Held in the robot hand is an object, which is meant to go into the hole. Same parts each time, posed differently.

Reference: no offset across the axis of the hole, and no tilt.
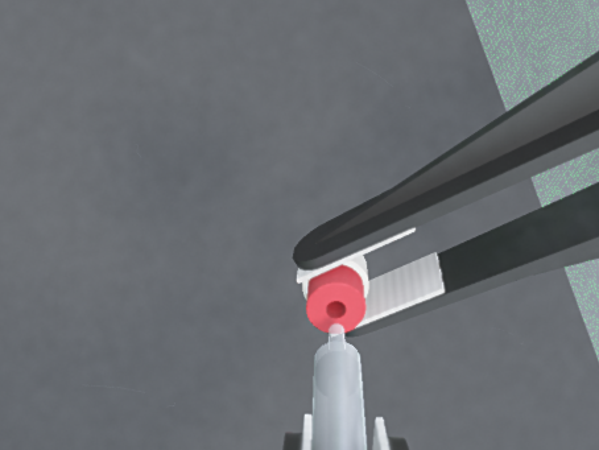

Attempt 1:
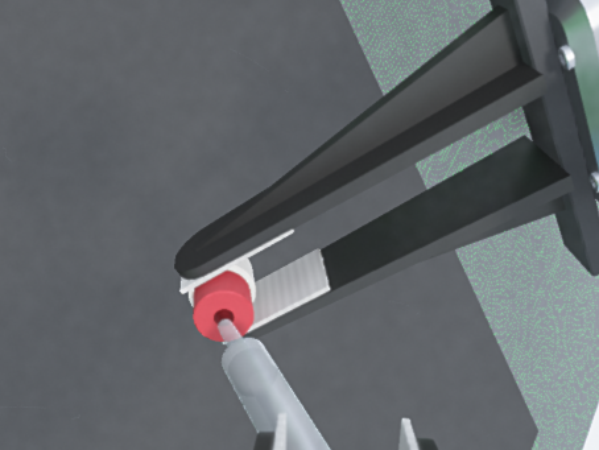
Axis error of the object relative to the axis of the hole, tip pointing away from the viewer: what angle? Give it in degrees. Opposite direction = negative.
-3.0
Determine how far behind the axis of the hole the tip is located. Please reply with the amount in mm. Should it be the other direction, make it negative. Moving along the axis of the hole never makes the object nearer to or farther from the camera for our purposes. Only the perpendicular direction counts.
-3.0
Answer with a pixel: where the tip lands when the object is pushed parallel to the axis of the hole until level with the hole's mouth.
[223, 308]

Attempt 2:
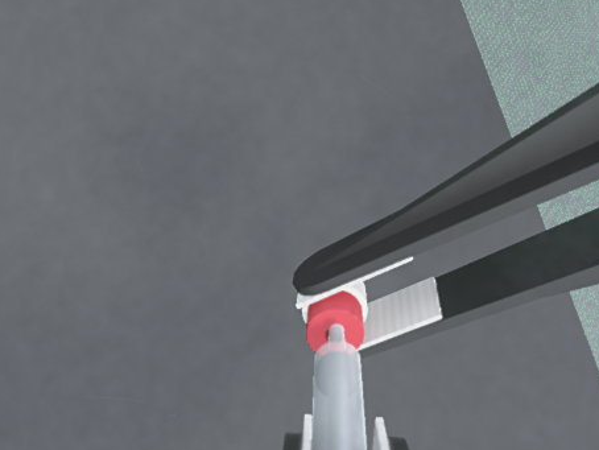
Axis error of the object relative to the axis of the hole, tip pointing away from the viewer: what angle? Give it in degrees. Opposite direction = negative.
0.0
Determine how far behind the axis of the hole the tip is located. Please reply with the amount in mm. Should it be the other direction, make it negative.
-7.7
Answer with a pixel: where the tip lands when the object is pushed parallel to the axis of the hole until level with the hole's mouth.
[336, 313]

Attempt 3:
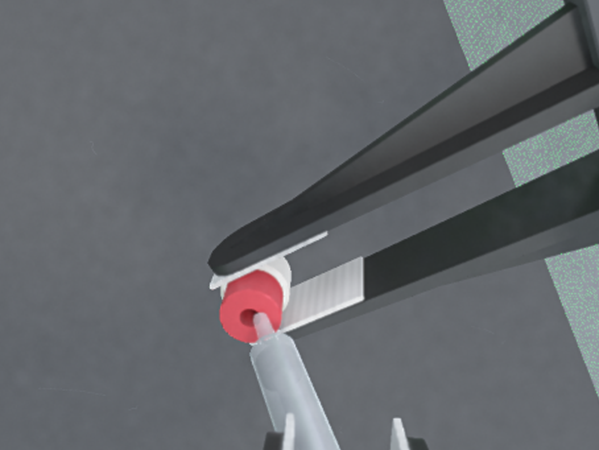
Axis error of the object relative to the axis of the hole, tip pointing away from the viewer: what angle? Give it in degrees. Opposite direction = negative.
-1.4
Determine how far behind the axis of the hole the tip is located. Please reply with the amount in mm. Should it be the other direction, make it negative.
-1.6
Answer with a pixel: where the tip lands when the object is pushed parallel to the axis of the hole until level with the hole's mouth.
[260, 315]

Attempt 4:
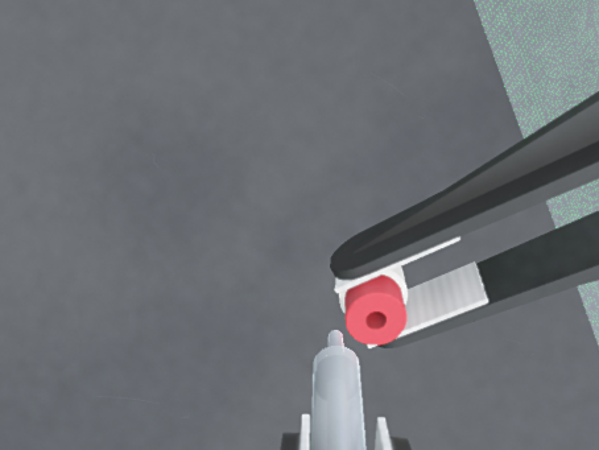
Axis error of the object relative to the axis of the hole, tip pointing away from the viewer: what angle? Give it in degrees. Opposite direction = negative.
1.2
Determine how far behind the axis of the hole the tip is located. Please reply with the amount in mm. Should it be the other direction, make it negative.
0.2
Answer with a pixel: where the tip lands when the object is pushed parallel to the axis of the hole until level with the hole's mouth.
[335, 324]

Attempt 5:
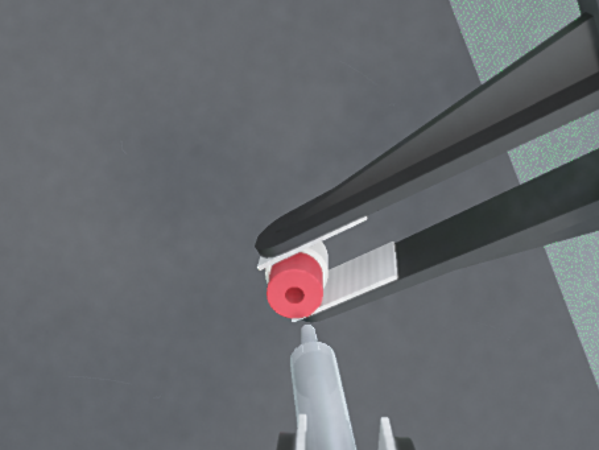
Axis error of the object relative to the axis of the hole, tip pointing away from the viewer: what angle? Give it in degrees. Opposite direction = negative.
0.6
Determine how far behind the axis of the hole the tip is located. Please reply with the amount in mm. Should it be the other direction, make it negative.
-0.7
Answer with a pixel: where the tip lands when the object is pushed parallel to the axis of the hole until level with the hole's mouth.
[309, 294]

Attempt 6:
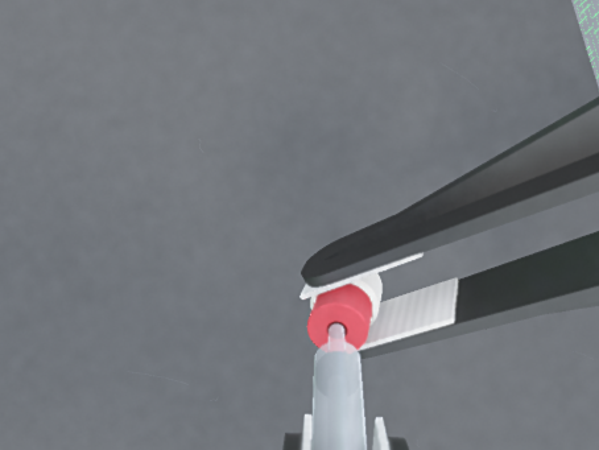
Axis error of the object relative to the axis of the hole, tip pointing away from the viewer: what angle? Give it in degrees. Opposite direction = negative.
2.3
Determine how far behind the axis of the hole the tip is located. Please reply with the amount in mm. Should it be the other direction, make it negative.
-1.4
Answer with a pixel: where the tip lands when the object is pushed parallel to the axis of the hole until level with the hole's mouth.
[337, 326]

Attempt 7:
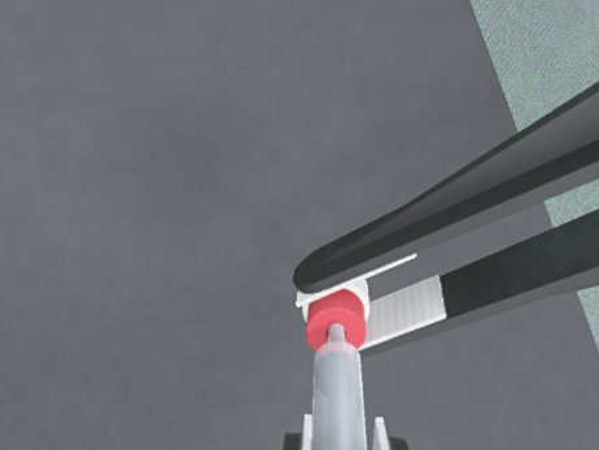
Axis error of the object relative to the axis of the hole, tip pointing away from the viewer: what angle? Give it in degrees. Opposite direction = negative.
0.0
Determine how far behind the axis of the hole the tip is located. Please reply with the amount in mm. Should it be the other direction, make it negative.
-4.8
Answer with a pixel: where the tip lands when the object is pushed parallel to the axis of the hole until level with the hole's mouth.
[336, 320]
